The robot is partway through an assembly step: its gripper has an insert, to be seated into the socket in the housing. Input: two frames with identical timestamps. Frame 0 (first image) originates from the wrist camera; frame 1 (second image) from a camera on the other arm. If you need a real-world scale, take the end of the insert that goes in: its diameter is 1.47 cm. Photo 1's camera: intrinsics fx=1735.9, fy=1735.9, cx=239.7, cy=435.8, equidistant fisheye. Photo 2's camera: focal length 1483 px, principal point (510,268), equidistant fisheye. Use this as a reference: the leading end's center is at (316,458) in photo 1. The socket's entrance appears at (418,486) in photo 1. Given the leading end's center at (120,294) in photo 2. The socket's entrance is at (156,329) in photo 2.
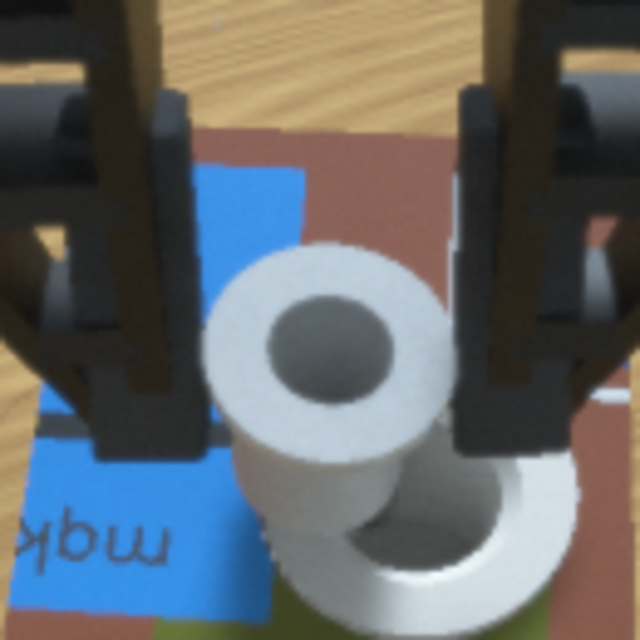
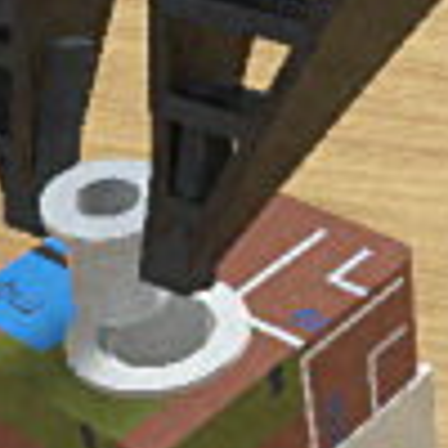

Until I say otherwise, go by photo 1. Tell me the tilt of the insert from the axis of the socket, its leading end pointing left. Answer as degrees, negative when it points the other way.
4
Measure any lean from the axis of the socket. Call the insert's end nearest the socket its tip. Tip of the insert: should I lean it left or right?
Right.
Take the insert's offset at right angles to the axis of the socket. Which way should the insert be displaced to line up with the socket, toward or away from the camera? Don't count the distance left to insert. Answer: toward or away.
toward
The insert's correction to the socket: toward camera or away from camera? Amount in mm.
Toward camera, 1.6 mm.
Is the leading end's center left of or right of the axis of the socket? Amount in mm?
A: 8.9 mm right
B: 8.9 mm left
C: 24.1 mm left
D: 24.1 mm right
B
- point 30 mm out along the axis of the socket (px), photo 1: (432,298)
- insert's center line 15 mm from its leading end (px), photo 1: (328,371)
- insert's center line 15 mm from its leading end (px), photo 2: (109,216)
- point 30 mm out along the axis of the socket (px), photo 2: (124,158)
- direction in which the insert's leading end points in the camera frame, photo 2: [-0.05, 0.78, 0.62]
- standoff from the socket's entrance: 1.8 mm
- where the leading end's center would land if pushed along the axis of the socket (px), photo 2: (122,304)
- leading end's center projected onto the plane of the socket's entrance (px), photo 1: (316,467)
